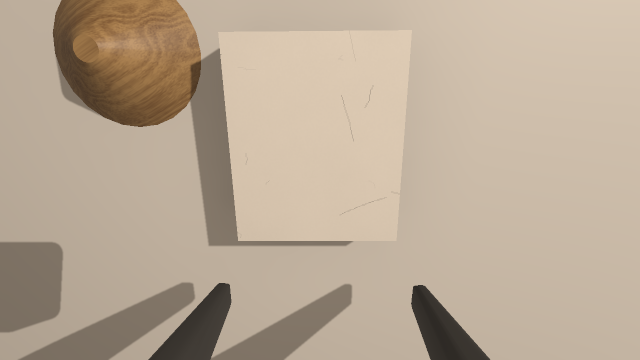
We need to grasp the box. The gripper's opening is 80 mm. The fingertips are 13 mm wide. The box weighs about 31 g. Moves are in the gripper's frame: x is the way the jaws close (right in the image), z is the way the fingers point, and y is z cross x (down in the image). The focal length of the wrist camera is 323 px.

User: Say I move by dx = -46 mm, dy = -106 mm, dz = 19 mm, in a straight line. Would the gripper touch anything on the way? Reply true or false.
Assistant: true

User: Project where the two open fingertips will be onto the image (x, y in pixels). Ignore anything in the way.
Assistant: (107, 36) and (308, 37)

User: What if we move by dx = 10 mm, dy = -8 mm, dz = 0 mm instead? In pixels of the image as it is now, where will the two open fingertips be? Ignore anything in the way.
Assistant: (251, 278) and (436, 280)

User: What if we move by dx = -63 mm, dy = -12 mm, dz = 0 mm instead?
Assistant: (83, 268) and (268, 270)

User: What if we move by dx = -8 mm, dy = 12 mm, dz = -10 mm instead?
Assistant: (206, 331) and (395, 333)

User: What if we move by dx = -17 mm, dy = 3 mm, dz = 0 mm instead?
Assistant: (193, 298) and (373, 300)
